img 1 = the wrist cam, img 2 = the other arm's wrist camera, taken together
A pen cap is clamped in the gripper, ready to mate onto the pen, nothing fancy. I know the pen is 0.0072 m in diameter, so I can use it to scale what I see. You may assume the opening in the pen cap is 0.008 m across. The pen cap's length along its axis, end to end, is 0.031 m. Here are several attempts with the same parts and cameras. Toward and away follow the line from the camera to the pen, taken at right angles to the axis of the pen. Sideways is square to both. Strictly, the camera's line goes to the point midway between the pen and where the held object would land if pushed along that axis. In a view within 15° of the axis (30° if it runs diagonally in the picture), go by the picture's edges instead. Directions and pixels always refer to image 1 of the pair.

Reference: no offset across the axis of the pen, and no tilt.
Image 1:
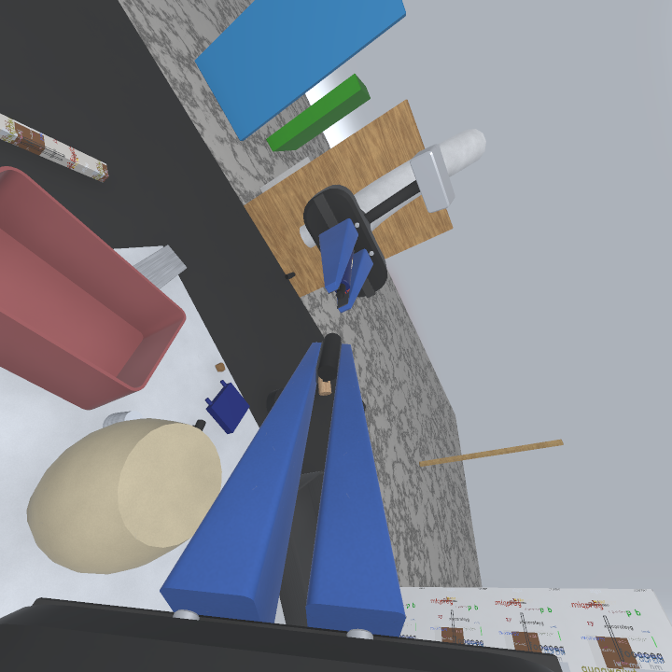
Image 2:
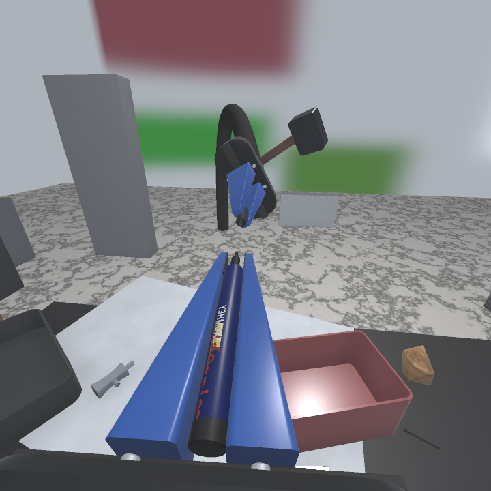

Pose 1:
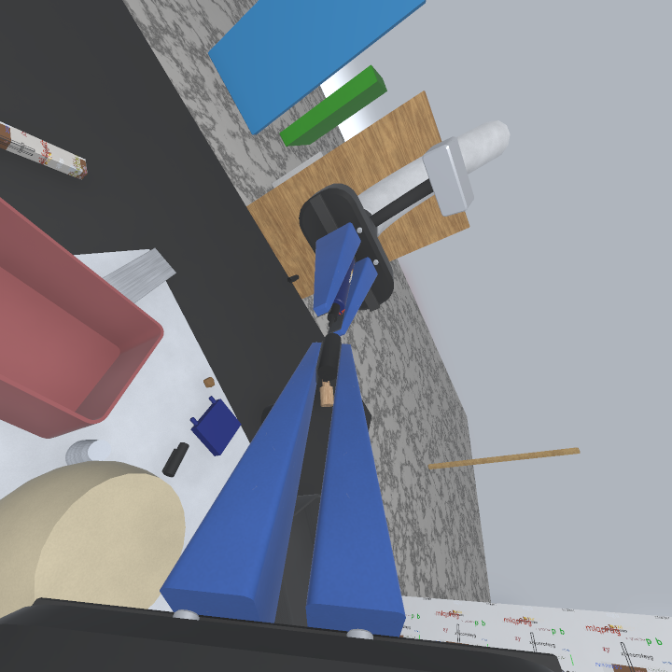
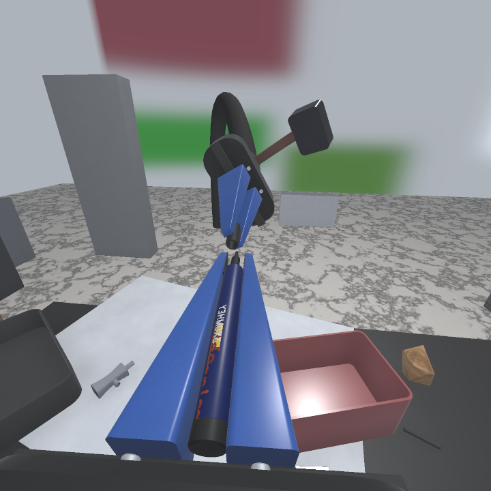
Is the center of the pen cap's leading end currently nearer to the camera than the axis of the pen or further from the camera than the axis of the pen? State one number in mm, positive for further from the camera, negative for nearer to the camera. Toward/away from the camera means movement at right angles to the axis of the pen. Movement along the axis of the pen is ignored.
+3.0

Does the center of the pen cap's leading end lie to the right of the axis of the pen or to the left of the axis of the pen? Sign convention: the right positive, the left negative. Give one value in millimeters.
+3.7

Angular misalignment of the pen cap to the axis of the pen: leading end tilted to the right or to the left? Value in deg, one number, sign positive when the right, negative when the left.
-2

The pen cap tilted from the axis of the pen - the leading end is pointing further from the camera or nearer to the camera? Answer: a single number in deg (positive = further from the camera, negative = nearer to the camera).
+1

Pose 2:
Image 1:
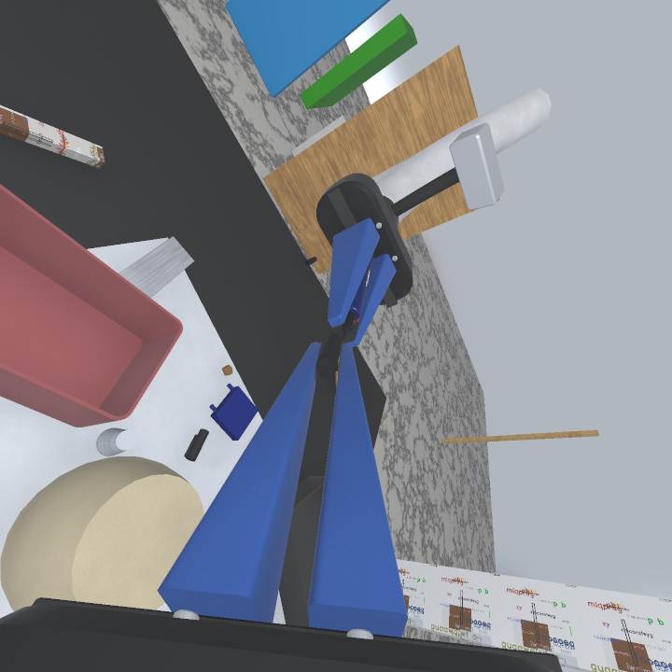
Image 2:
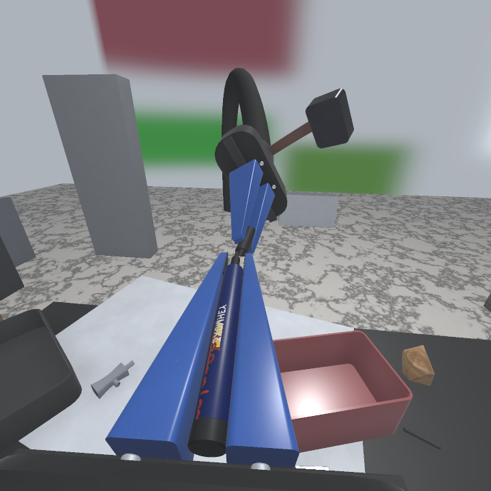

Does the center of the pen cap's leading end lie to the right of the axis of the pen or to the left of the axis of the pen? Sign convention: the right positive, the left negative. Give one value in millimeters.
-4.3

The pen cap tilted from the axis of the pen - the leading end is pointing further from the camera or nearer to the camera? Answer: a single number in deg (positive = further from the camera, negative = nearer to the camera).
+15

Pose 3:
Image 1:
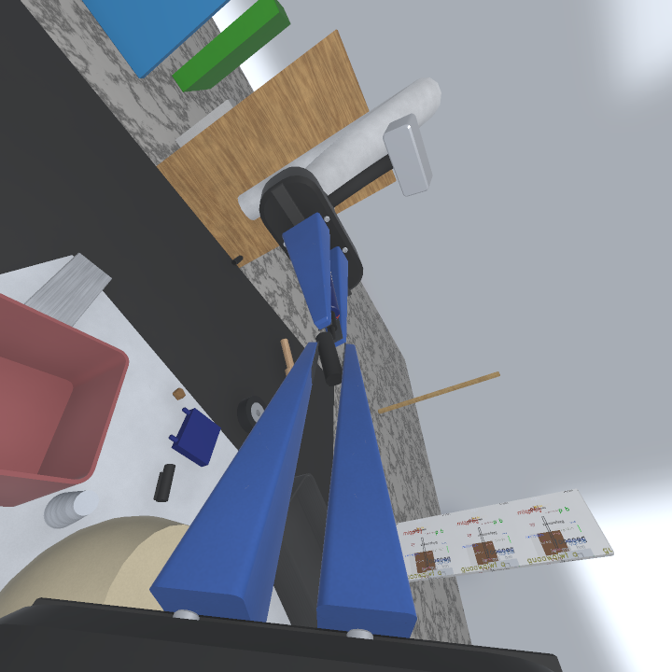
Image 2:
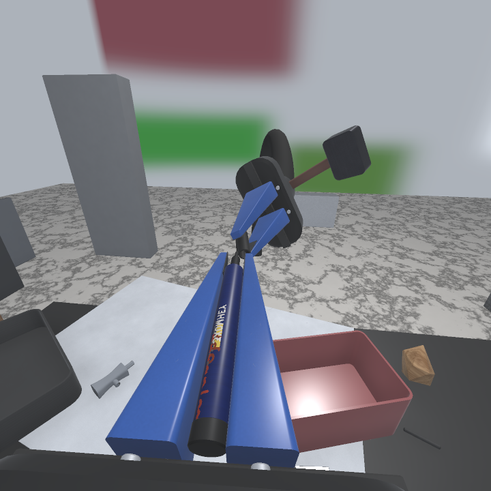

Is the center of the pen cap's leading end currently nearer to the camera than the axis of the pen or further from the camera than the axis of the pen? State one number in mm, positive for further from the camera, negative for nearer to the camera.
-4.1

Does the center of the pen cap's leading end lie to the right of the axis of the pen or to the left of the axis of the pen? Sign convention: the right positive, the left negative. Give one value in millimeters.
-5.8

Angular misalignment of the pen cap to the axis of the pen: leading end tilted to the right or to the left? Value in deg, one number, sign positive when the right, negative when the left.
-5

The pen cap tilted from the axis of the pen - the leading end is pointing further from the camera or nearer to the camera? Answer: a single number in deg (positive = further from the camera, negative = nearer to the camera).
-5

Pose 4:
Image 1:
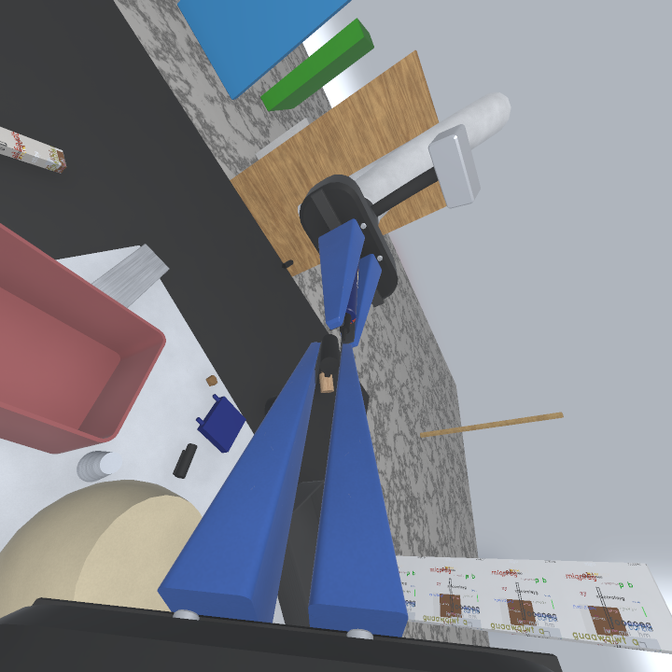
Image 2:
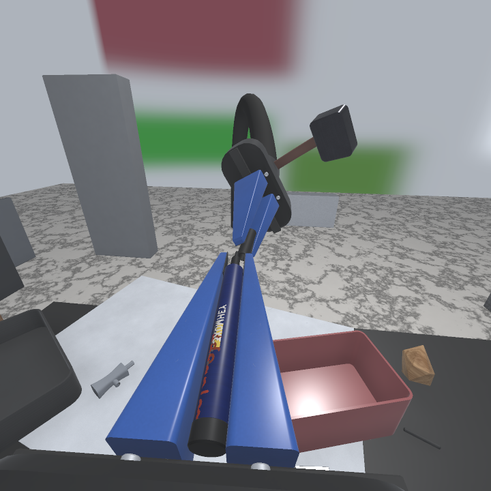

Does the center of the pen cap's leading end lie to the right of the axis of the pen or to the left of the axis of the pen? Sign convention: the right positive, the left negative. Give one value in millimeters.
-8.0

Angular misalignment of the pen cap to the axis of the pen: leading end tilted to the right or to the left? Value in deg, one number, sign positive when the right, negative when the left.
-4

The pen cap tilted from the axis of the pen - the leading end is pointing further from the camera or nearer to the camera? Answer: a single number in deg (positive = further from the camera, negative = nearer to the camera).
+16

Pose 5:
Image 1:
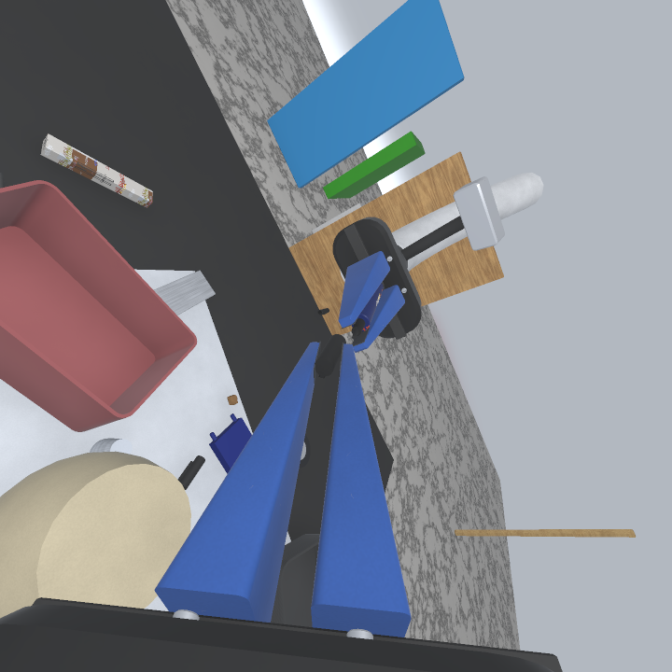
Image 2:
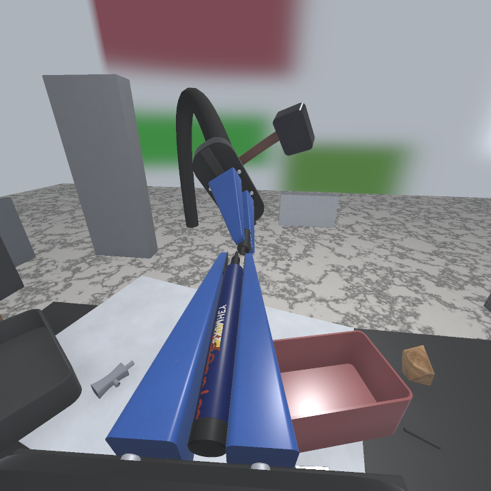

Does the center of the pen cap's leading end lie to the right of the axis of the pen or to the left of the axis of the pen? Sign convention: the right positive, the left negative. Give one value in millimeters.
-7.4

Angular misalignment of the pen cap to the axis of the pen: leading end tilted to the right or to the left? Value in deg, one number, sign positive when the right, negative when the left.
0

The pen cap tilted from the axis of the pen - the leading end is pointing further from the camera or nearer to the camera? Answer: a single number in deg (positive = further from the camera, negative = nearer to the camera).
0
